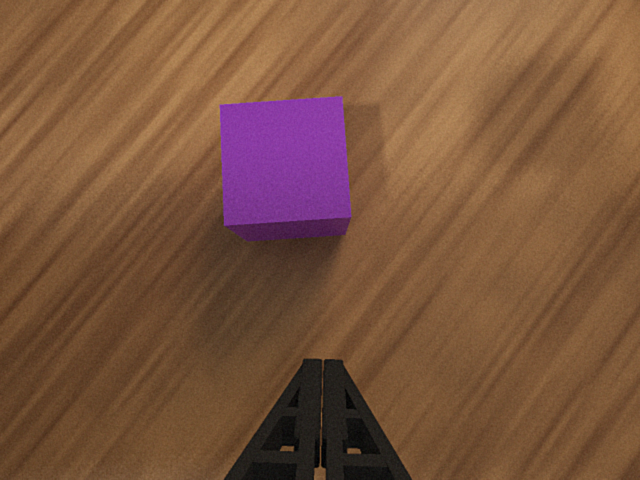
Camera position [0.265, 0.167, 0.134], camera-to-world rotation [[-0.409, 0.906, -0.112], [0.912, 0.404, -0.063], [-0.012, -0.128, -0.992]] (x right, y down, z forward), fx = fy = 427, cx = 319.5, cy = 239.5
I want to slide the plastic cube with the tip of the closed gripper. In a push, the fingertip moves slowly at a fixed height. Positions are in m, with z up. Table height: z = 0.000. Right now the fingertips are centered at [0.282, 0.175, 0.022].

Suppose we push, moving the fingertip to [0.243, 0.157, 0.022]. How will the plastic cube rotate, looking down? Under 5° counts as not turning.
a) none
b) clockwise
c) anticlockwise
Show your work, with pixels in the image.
The push goes from [322, 371] to [321, 205].
In the image, it goes mostly up.
The center of mass is at [289, 176]. Projected to the push's height, it's at [287, 170].
The push's line passes right of the center of mass.
Pushing up, right of the center of mass, turns it counterclockwise.
Answer: c
